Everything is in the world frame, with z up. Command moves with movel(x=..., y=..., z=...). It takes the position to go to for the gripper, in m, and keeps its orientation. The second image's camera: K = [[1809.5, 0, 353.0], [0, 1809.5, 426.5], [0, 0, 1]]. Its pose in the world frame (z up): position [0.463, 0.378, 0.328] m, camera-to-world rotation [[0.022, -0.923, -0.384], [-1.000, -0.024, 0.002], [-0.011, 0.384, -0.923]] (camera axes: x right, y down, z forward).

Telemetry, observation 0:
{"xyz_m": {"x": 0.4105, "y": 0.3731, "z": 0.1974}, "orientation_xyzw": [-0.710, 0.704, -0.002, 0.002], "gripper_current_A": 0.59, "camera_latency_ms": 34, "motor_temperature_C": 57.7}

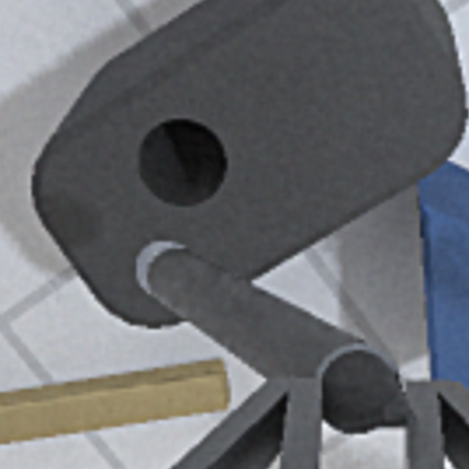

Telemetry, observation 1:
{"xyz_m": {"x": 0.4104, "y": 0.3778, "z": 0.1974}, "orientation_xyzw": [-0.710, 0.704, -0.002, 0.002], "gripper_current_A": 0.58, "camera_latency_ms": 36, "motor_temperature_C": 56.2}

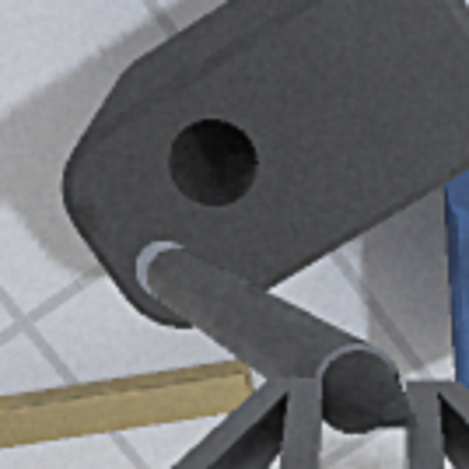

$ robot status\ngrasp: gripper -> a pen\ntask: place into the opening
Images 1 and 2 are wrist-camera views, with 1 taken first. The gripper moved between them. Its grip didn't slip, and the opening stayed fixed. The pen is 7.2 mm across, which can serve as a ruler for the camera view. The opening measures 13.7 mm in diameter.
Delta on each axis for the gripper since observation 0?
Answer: {"x": -0.0001, "y": 0.0047, "z": 0.0000}
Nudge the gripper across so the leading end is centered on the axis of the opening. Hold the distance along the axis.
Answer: movel(x=0.4129, y=0.3749, z=0.1974)
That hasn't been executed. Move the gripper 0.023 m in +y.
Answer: movel(x=0.4104, y=0.4008, z=0.1974)
